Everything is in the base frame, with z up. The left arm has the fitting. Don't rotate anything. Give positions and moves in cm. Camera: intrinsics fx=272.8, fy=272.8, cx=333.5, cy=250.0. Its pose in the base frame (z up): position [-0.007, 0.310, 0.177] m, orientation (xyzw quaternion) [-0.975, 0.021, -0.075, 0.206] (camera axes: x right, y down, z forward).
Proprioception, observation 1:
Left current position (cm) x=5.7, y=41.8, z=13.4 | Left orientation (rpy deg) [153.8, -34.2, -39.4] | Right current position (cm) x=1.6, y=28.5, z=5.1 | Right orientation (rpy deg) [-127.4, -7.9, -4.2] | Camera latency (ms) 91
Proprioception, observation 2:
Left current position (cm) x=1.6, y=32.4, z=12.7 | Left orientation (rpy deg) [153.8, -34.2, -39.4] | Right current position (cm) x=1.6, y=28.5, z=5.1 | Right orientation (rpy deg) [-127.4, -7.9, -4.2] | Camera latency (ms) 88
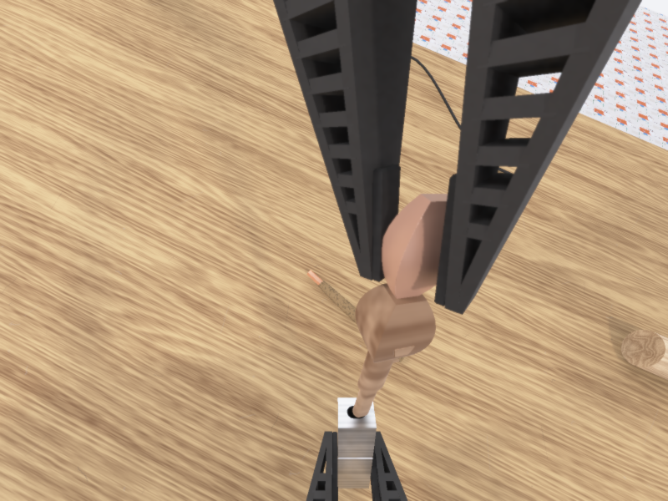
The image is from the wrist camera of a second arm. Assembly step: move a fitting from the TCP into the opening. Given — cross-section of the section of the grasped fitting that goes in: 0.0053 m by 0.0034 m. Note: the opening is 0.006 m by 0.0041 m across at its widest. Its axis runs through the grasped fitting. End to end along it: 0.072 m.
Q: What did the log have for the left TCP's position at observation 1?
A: x=5.7, y=41.8, z=13.4

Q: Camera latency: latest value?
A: 88 ms

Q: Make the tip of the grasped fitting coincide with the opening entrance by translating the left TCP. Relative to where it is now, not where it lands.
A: x=-0.1, y=0.0, z=-0.2
